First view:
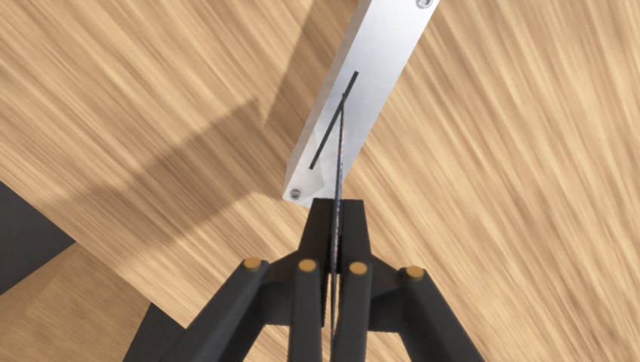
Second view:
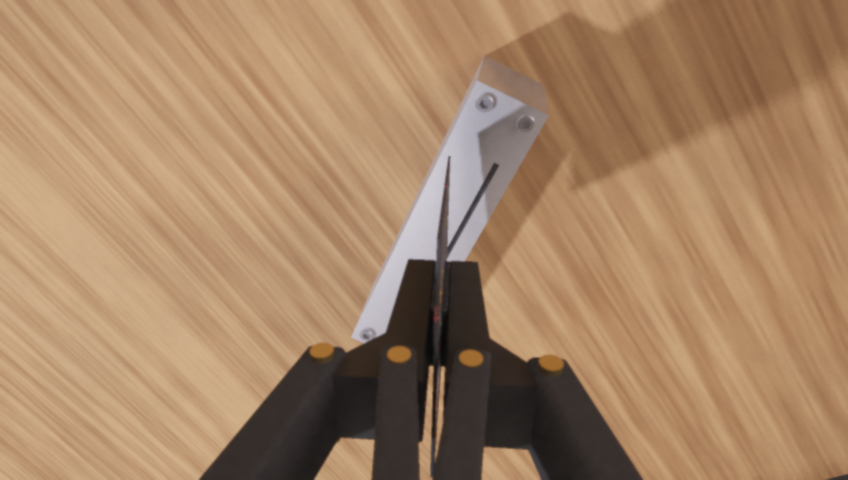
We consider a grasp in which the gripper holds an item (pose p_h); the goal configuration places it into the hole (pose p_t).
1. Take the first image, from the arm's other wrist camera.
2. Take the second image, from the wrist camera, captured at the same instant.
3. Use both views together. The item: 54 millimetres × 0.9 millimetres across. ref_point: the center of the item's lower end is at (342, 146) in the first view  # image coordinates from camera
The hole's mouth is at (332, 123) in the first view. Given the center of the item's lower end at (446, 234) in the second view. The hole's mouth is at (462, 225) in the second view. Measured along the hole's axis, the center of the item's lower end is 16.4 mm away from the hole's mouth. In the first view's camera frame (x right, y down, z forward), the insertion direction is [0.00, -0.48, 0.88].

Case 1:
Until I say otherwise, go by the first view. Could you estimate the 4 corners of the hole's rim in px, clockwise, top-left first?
(354, 71), (358, 72), (312, 169), (308, 168)

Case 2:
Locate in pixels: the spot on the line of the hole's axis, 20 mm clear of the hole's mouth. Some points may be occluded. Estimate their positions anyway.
(333, 139)

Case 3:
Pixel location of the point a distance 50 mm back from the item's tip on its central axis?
(337, 223)

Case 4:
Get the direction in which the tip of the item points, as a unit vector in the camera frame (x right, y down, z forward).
[0.08, -0.63, 0.77]

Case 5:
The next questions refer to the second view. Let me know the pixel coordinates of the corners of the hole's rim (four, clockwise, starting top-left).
(493, 162), (499, 165), (434, 281), (429, 279)

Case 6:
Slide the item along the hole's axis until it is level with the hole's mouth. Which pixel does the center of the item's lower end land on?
(451, 213)

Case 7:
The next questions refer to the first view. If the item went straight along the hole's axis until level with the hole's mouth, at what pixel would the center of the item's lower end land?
(340, 132)

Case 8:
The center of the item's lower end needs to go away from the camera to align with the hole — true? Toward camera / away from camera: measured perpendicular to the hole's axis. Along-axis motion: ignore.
No

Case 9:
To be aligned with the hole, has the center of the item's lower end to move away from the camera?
No

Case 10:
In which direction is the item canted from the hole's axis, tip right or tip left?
Right

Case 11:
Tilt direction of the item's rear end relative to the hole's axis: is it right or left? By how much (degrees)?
Left, 6°

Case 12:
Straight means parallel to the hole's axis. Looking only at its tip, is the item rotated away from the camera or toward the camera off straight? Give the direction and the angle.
Toward the camera, 10°

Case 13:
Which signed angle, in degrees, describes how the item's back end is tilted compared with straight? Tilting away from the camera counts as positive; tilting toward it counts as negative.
+10°

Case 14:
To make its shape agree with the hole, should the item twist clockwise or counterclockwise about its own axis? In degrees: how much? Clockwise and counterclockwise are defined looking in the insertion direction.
Clockwise, 24°
